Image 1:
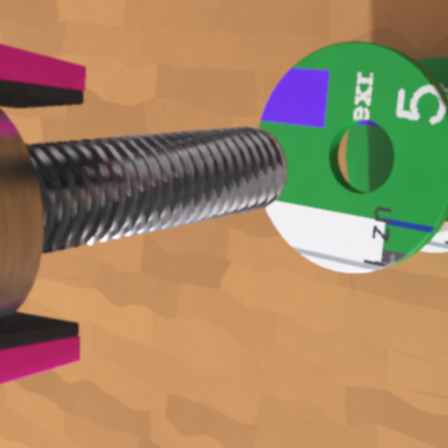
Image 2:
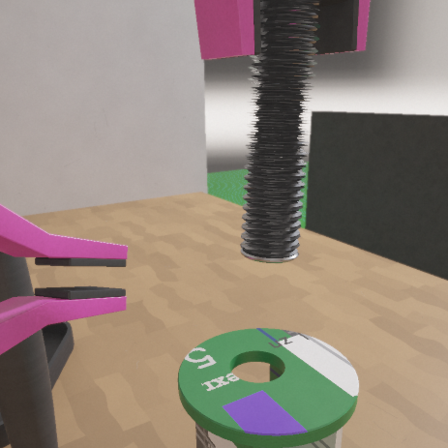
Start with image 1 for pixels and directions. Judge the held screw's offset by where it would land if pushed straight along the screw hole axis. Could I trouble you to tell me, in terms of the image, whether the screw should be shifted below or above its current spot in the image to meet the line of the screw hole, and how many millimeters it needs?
Above, 1.9 mm
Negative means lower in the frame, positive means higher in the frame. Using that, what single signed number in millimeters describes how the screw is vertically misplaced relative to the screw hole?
-1.9 mm
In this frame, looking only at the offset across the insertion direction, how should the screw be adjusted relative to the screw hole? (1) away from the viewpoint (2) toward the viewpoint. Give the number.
2
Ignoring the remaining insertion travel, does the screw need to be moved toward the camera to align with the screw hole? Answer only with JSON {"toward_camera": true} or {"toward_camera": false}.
{"toward_camera": true}
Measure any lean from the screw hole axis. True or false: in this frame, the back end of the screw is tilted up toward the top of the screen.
False
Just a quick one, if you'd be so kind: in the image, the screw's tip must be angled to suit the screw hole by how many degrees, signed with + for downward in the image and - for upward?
+4°
